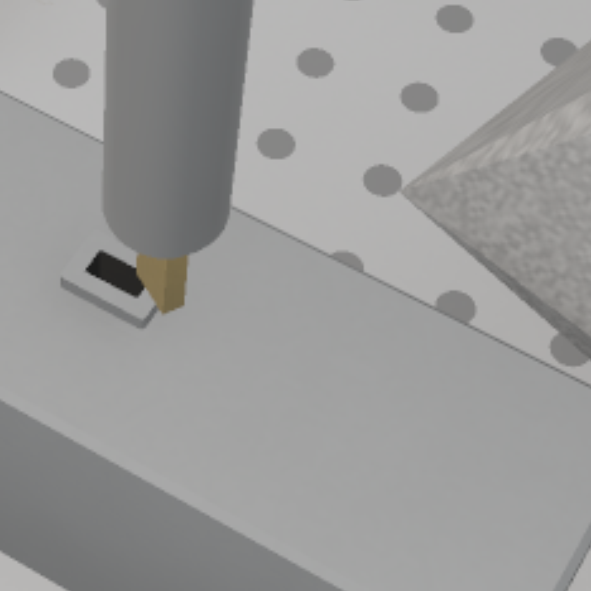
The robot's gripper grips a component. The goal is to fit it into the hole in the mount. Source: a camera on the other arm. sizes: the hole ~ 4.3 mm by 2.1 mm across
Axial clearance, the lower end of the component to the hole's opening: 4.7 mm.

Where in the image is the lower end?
(159, 290)

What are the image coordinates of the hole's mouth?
(118, 273)

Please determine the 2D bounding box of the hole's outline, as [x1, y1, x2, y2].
[84, 249, 152, 298]

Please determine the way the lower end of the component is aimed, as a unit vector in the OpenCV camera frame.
[0.03, 0.53, 0.85]

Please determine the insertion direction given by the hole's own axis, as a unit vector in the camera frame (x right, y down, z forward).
[0.03, 0.51, 0.86]

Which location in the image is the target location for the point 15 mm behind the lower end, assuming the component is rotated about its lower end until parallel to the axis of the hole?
(169, 157)

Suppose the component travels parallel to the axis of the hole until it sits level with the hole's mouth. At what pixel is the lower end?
(157, 326)

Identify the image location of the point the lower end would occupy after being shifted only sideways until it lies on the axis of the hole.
(119, 236)

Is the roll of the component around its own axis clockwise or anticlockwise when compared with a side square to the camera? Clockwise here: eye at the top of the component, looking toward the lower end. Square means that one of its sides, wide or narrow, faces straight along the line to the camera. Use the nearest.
anticlockwise

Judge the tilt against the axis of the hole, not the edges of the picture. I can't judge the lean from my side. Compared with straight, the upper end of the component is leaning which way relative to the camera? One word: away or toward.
away

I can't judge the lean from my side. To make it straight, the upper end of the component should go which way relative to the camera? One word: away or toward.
toward

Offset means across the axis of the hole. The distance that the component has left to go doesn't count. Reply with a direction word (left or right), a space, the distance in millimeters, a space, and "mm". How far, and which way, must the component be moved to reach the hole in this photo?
left 2.9 mm

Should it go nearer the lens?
No

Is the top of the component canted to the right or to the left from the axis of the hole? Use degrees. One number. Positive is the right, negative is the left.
0

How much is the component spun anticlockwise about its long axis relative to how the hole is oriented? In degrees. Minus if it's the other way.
-31
